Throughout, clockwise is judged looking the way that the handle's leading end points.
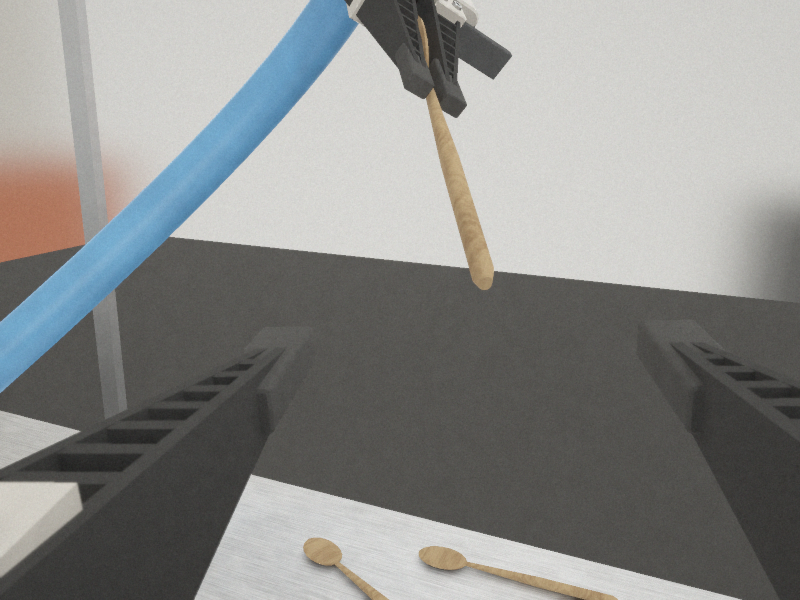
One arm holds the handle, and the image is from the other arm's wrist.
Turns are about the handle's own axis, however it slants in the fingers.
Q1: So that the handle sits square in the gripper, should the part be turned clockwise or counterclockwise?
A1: Counterclockwise

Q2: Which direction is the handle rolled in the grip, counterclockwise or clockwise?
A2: Clockwise
